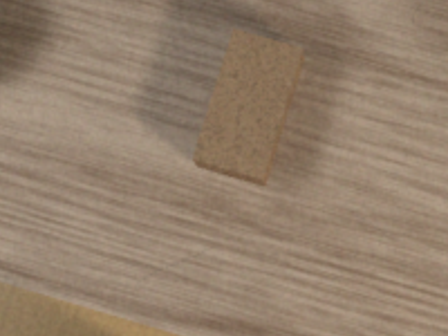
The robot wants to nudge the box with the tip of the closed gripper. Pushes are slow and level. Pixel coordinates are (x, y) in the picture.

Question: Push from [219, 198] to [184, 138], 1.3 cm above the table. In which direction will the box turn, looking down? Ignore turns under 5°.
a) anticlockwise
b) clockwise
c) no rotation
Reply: b
